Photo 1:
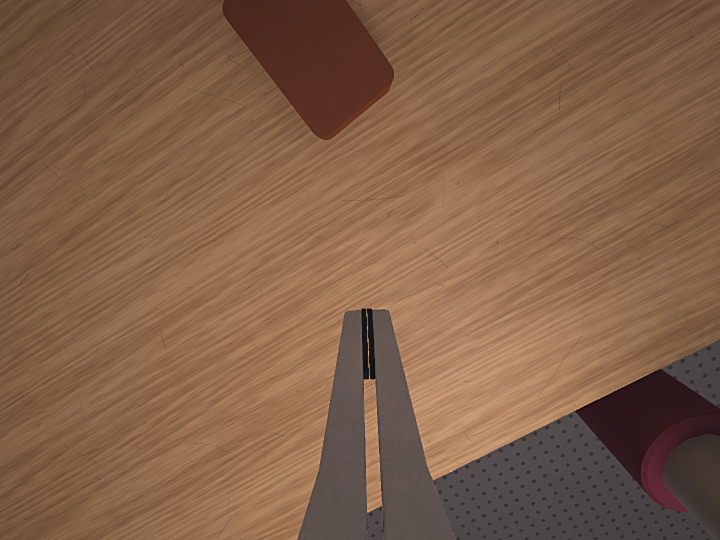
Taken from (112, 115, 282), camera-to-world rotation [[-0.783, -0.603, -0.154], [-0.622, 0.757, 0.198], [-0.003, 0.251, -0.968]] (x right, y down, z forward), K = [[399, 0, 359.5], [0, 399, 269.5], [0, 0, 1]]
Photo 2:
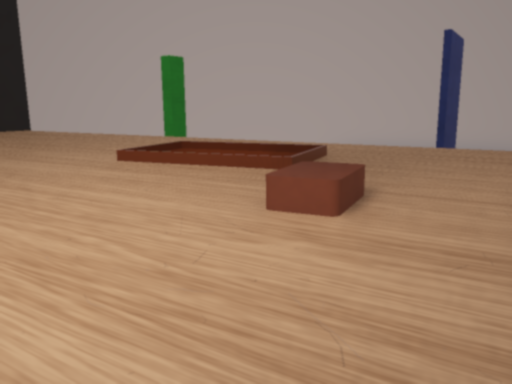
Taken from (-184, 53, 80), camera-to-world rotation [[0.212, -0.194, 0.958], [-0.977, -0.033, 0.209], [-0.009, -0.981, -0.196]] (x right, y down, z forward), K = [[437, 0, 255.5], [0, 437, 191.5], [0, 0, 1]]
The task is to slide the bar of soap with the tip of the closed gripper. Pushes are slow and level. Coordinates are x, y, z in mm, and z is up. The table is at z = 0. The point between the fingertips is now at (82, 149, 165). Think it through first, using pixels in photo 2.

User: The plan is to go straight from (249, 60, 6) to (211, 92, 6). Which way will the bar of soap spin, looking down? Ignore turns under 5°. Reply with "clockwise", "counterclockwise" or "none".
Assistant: Center of mass: (318, 185)
Path: (343, 180) to (306, 186)
Looking along the push, its line passes 31 mm right of the center of mass.
Pushing on the right turns it counterclockwise.
Answer: counterclockwise
